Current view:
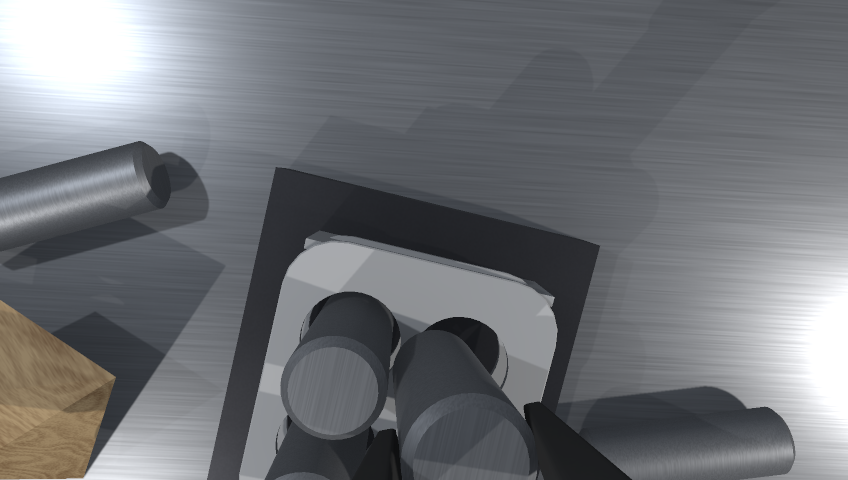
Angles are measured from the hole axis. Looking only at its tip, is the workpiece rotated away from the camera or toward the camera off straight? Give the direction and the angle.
Away from the camera, 4°
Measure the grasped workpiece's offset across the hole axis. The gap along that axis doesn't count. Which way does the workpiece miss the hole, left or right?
left
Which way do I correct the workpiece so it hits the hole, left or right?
right
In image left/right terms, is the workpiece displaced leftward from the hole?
Yes
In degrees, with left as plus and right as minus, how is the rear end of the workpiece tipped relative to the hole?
-3°
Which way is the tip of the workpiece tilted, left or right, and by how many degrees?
Left, 3 degrees
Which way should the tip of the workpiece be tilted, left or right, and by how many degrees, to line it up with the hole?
Right, 3 degrees
